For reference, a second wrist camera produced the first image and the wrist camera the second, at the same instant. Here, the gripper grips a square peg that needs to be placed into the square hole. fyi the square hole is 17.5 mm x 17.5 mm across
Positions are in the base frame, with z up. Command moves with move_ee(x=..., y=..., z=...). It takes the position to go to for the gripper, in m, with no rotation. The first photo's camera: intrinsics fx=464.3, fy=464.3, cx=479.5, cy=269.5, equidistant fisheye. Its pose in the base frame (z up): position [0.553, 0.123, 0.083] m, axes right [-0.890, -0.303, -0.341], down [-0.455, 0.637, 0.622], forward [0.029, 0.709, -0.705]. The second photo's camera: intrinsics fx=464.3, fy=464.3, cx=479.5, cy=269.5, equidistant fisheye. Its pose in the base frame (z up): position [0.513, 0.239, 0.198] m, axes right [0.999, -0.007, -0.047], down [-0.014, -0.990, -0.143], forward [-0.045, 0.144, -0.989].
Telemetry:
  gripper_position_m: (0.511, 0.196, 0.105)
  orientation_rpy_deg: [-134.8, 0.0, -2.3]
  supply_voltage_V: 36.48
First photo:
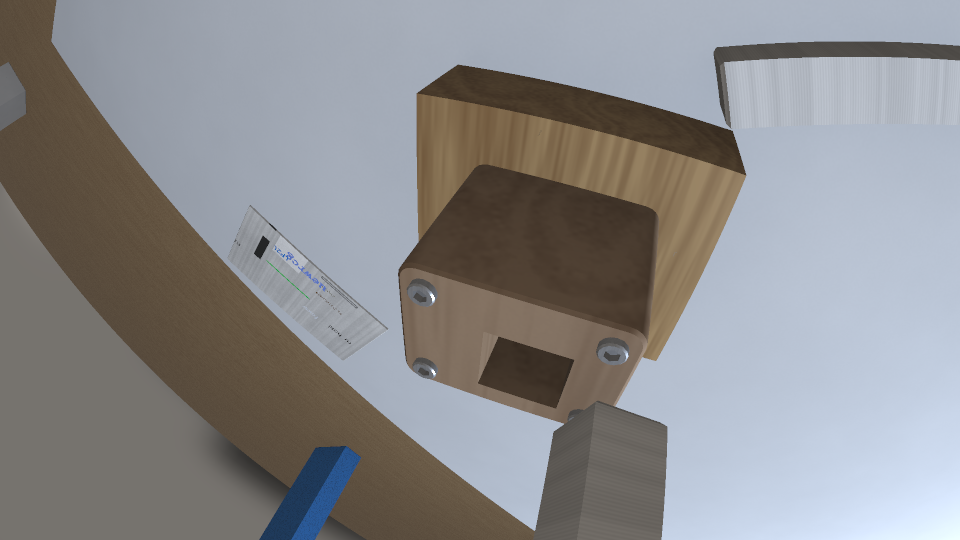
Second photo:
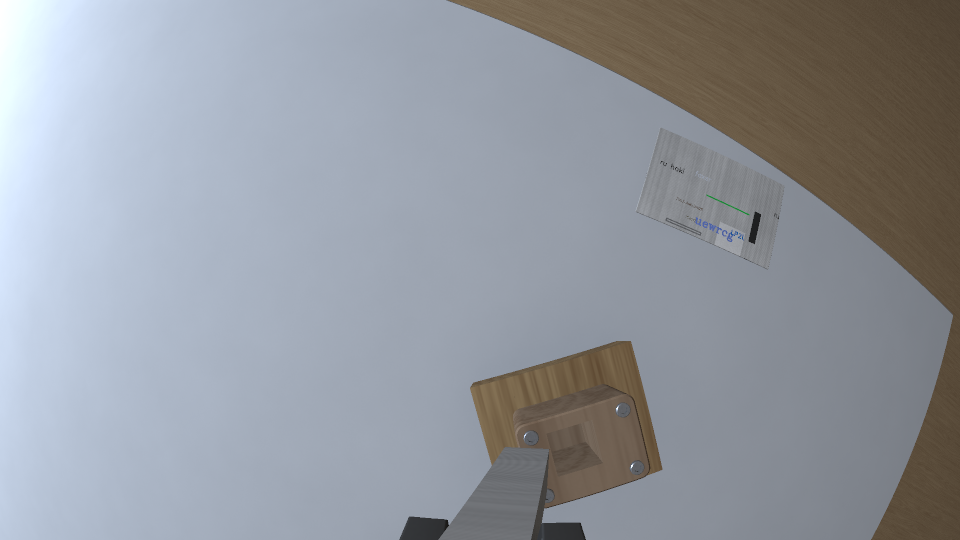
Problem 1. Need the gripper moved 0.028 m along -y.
move_ee(x=0.511, y=0.168, z=0.105)
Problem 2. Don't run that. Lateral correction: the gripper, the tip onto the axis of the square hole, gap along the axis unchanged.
move_ee(x=0.529, y=0.201, z=0.105)
